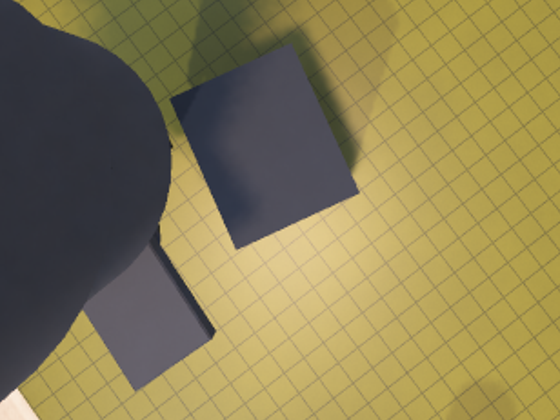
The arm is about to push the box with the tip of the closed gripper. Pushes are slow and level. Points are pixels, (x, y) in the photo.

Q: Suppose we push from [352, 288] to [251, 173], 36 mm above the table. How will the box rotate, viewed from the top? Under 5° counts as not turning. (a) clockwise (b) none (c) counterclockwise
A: a
